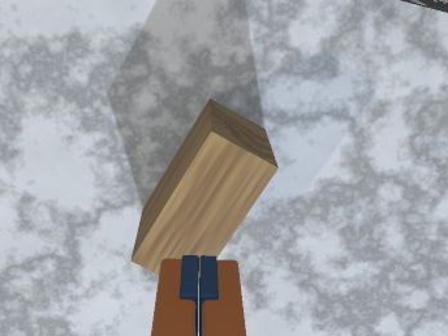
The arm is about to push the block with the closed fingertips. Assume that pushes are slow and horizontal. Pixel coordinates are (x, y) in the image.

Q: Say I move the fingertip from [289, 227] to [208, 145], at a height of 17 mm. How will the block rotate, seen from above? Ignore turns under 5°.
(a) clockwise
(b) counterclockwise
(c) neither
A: b
